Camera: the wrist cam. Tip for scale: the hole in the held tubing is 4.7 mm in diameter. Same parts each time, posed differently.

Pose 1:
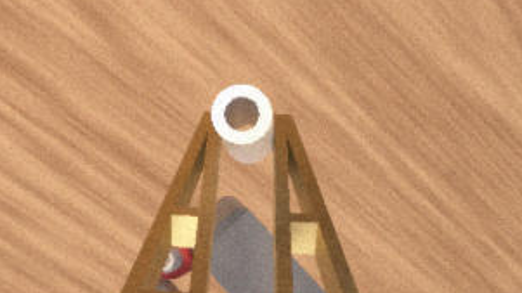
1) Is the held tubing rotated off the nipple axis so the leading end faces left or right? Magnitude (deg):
Right, 3°

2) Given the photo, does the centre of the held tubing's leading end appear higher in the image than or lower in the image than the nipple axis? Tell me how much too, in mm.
Higher, 19 mm
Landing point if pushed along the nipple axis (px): (248, 145)

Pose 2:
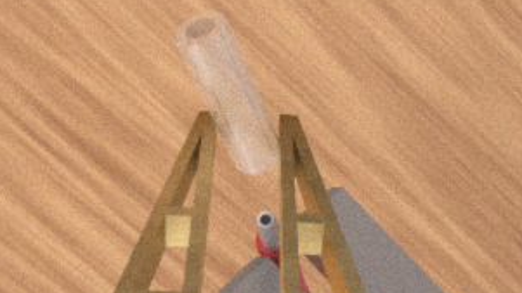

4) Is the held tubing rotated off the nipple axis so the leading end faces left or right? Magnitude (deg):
Right, 4°

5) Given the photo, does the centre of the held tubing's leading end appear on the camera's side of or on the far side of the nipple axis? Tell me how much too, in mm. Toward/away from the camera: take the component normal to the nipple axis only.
Far side, 1 mm
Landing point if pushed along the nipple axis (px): (277, 211)

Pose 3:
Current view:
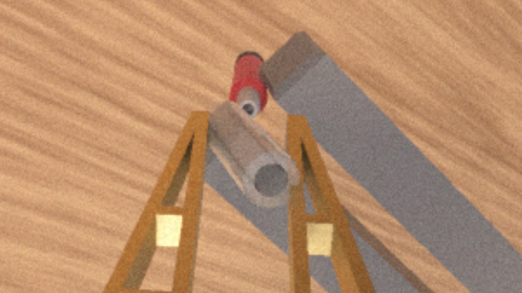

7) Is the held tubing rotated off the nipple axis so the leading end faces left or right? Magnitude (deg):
Left, 16°

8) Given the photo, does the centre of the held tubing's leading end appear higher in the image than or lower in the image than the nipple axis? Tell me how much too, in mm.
0 mm
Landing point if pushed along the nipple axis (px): (225, 111)
